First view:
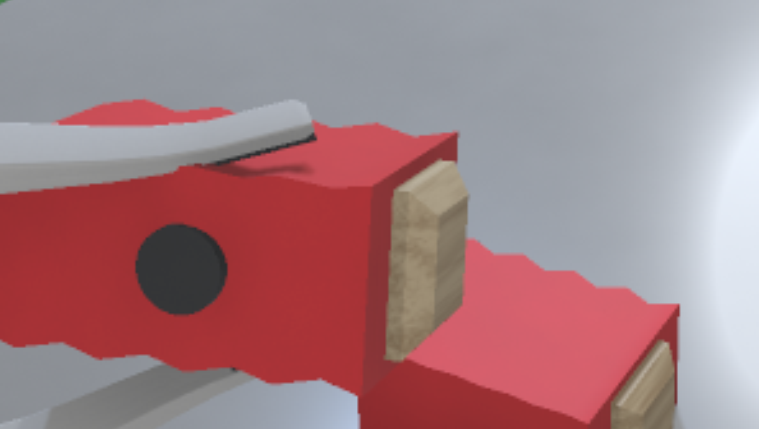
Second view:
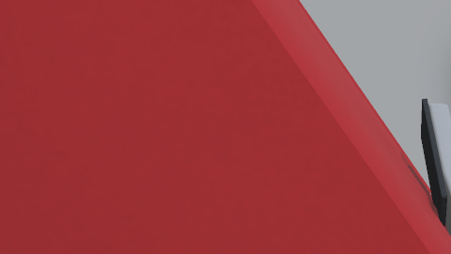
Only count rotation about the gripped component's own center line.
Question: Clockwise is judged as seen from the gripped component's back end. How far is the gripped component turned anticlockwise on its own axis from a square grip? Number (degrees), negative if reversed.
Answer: 32
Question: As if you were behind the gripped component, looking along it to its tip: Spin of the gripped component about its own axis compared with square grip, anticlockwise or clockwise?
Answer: anticlockwise
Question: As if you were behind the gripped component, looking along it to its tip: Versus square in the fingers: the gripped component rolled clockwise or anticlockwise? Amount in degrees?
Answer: 32 deg anticlockwise
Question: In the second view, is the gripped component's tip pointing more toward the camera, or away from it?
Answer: away
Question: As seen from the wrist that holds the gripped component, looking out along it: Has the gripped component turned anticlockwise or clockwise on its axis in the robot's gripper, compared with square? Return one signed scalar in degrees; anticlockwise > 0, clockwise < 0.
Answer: 32
